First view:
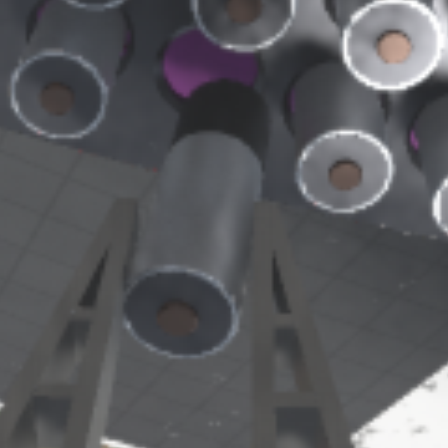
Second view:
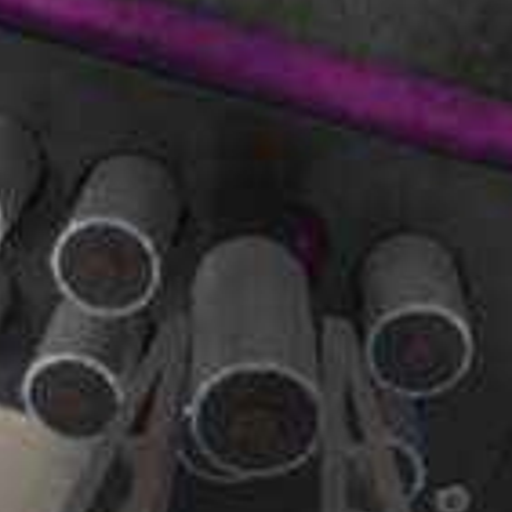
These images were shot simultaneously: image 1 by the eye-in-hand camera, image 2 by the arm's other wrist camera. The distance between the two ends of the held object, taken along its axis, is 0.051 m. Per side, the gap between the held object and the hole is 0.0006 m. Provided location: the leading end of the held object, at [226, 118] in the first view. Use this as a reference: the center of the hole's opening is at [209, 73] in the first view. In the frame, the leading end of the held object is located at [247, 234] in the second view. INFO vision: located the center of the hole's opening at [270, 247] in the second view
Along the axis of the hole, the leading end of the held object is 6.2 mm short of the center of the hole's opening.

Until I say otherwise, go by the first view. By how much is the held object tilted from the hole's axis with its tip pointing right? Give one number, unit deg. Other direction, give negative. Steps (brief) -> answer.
Tip at [226, 118]
50 mm back along its center line: [178, 315]
If it were straight, that would be at [214, 315]
The difference has a component of 35.9 px left
At about 8.48 px/mm, that's 35.9 / 8.48 = 4.2 mm
Its rear end leans asin(4.2 / 50) = 5° that way, so its tip points right
So: 5
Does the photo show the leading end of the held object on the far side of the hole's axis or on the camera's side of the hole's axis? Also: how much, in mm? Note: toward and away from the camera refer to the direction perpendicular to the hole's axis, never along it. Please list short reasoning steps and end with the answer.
The first view: tip at [226, 118], hole at [209, 73]
The second view: tip at [247, 234], hole at [270, 247]
Let g be the gap along the axis, d the offset away from the first view's camera, and s the offset to the right in the first view
s ≈ 3.4 mm
In the first view it looks 6.8 mm out along the axis: 0.44 g + 0.9 d - 0.02 s = 6.8
In the second view it looks -1.5 mm out along the axis: 0.42 g - 0.91 d + 0.03 s = -1.5
Solving: g = 6.2 mm, d = 4.6 mm
So: 4.6 mm to the far side
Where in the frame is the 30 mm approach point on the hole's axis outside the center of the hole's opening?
[199, 168]
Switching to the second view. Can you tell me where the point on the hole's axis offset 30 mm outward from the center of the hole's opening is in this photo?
[259, 345]
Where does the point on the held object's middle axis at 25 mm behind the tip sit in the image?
[251, 314]
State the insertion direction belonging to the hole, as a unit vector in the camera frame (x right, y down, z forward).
[-0.03, -0.20, 0.98]
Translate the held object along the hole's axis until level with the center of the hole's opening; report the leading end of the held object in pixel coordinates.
[249, 217]
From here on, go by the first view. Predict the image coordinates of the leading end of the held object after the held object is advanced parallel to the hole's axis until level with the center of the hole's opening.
[227, 100]
